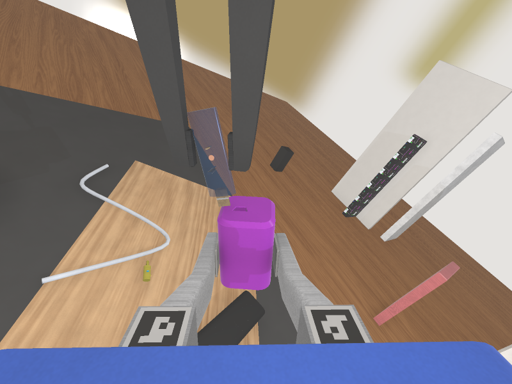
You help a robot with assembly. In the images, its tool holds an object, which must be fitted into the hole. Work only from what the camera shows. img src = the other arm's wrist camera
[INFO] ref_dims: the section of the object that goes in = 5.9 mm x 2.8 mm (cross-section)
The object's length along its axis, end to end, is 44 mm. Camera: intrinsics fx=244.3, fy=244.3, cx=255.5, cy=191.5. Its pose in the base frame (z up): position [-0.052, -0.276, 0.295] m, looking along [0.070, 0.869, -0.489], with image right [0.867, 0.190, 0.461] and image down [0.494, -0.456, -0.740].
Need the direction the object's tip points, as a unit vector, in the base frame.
[0.63, -0.06, -0.77]
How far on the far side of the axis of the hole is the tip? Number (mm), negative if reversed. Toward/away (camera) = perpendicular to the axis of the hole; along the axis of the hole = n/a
2.6
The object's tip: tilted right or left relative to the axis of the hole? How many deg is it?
11 degrees right
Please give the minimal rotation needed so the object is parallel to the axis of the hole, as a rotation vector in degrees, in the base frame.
[3, 13, 1]
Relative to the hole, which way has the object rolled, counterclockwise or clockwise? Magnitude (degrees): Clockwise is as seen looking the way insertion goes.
Hard to tell from this view: probably between 34 degrees clockwise and 1 degree counterclockwise. I'd look again from closer, or from another side.
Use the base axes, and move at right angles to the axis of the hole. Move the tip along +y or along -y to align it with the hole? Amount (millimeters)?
0.6 mm -y
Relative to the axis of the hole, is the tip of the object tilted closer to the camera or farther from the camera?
Closer
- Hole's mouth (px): (240, 208)
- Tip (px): (225, 204)
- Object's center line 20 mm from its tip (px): (215, 165)
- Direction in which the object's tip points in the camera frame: [0.18, 0.91, 0.37]
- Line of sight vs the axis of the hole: 58 degrees
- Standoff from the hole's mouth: 0.7 mm
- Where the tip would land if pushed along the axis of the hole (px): (225, 206)
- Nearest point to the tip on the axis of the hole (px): (240, 207)
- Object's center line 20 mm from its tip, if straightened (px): (224, 165)
